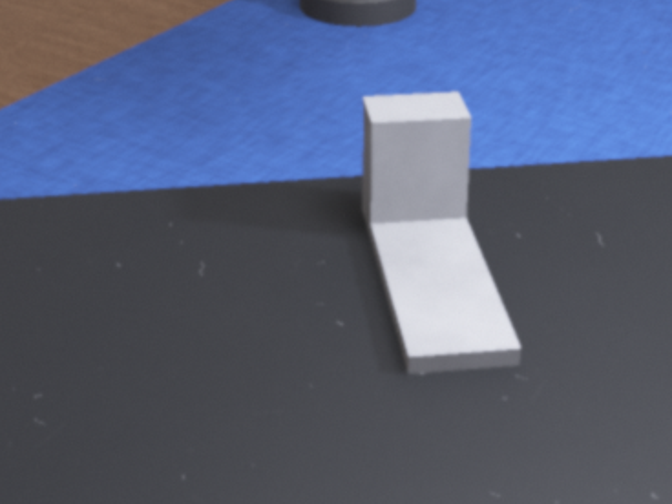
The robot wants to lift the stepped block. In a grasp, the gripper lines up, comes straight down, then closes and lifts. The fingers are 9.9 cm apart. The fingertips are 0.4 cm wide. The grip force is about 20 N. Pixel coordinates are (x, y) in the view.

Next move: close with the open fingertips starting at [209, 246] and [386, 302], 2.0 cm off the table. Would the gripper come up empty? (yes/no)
yes
